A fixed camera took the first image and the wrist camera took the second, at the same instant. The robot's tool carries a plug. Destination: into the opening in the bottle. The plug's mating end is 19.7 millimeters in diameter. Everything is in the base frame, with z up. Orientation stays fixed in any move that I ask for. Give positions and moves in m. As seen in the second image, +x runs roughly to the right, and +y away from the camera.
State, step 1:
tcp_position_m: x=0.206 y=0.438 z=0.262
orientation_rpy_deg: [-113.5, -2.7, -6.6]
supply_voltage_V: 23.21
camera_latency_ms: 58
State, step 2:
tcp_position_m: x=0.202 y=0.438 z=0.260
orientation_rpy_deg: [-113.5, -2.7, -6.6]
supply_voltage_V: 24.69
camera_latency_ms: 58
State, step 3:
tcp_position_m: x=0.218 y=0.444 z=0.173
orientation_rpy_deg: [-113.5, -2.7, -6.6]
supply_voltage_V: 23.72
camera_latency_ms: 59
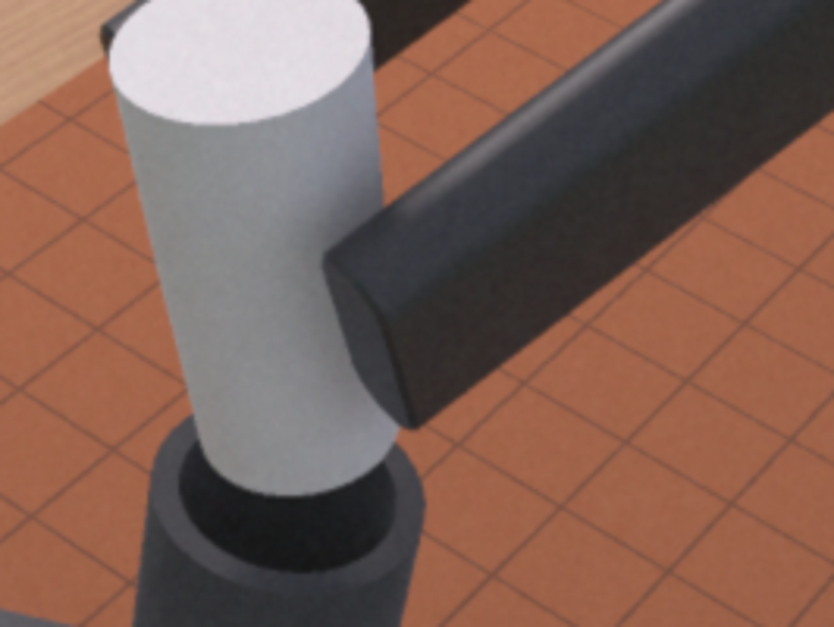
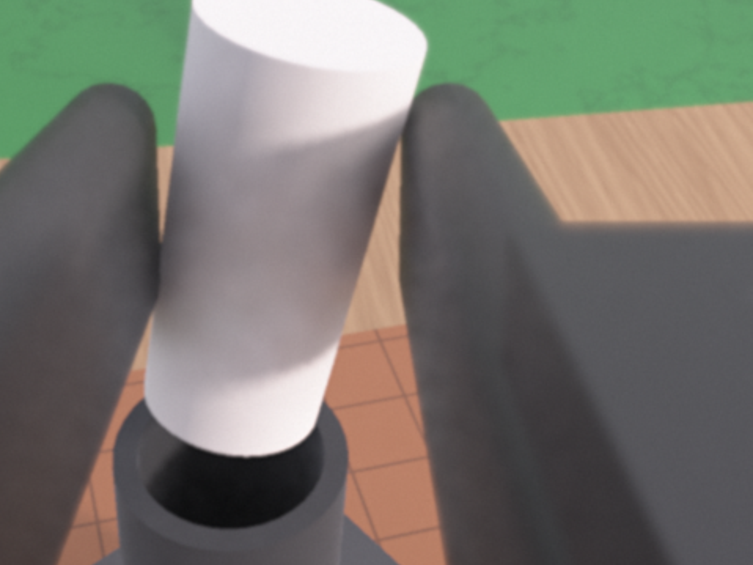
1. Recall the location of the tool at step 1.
x=0.206 y=0.438 z=0.262

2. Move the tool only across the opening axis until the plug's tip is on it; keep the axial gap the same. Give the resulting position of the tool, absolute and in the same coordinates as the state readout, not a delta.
x=0.218 y=0.444 z=0.173

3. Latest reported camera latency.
59 ms

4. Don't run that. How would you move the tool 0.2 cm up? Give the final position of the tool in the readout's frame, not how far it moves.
x=0.218 y=0.444 z=0.175
